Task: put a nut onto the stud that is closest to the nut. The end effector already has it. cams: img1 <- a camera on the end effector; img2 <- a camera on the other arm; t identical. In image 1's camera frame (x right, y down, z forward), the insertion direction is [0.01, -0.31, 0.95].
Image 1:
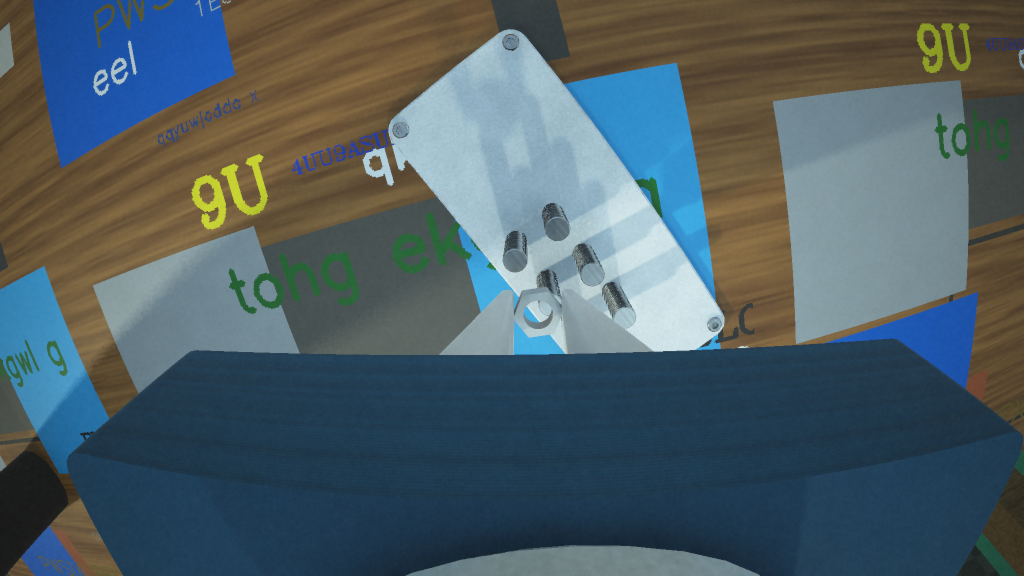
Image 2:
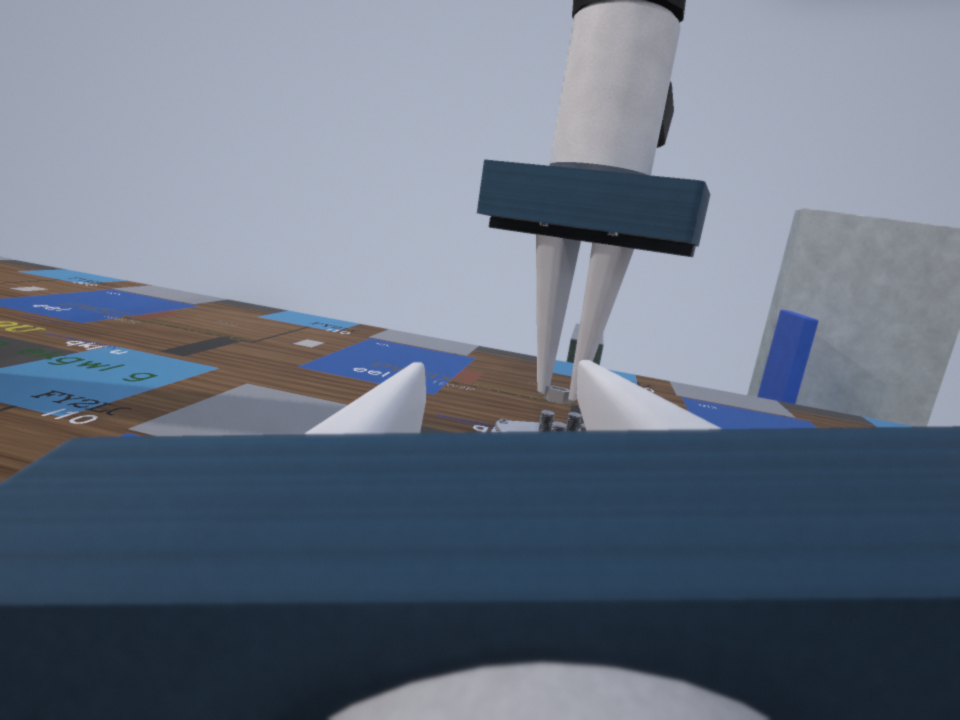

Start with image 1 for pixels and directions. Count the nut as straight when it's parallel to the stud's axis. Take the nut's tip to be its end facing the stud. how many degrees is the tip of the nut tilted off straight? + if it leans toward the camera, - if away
-5°
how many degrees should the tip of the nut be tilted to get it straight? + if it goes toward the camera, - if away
+5°
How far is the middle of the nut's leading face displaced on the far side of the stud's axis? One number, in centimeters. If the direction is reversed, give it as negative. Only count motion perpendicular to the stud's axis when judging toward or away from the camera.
-0.36
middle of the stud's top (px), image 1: [550, 305]
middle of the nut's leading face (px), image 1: [537, 308]
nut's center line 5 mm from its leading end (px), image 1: [538, 313]
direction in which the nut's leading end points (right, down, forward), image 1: [-0.01, -0.23, 0.97]
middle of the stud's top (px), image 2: [559, 423]
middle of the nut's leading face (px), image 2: [556, 400]
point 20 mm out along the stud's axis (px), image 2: [565, 388]
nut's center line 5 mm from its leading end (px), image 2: [558, 391]
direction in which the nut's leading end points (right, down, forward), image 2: [-0.20, 0.97, 0.15]
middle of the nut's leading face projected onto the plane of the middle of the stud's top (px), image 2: [553, 420]
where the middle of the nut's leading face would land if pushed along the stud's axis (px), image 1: [536, 296]
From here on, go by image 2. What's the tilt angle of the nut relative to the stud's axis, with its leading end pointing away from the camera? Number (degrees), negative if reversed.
-5
